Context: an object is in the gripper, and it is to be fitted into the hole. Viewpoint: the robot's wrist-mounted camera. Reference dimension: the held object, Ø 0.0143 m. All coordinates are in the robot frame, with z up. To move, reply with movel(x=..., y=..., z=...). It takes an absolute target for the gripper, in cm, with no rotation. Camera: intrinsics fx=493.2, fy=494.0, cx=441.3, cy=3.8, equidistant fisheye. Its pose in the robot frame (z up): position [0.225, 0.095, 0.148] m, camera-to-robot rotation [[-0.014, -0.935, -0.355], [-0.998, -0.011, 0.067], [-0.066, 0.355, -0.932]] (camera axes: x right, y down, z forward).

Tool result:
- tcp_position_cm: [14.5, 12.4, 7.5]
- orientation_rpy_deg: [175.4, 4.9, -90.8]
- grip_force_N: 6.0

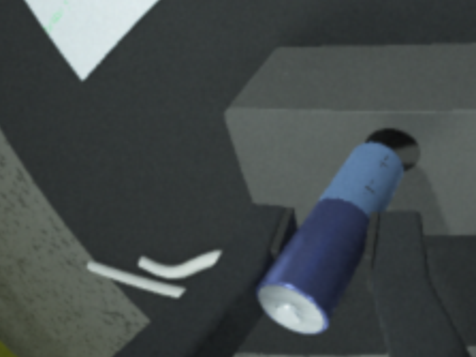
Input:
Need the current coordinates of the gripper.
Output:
[14.5, 12.4, 7.5]
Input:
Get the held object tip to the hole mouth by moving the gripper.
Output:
movel(x=14.2, y=12.2, z=6.5)
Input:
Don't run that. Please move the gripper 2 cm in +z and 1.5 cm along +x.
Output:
movel(x=16.0, y=12.4, z=9.5)
